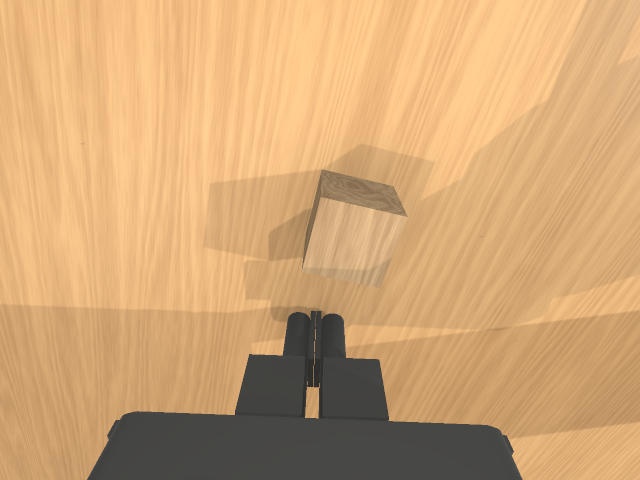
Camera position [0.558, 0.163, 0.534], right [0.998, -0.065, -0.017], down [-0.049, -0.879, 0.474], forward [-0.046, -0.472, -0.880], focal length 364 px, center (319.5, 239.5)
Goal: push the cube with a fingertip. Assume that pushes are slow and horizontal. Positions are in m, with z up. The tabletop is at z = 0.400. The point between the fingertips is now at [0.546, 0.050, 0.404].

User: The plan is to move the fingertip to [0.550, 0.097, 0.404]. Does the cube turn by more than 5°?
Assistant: Yes.

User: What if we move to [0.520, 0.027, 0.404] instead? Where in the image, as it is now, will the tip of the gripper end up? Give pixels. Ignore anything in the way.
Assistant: [265, 362]

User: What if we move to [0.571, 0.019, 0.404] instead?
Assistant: [369, 370]
